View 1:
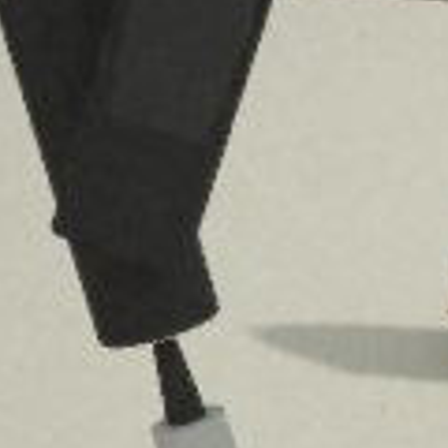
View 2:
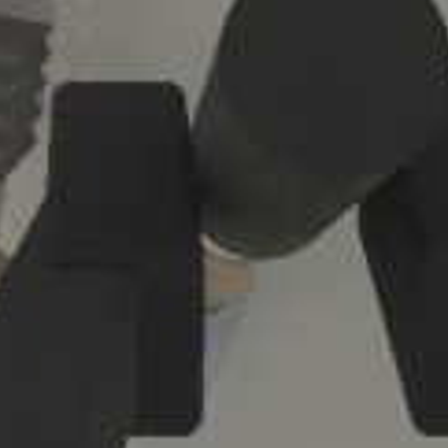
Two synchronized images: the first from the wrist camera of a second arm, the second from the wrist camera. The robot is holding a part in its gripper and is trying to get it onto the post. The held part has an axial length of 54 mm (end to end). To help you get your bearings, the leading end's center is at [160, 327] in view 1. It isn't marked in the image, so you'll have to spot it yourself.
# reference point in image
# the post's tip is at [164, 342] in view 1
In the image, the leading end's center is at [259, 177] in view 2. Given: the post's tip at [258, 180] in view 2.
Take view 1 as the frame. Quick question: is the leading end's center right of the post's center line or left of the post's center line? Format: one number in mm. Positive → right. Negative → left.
0.0
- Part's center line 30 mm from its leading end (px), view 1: [80, 60]
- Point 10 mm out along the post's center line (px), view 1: [139, 257]
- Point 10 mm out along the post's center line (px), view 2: [268, 164]
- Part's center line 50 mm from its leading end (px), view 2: [327, 74]
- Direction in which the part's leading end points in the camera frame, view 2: [0.00, 0.30, 0.95]
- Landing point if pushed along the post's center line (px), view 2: [258, 180]
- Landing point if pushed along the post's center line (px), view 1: [164, 342]
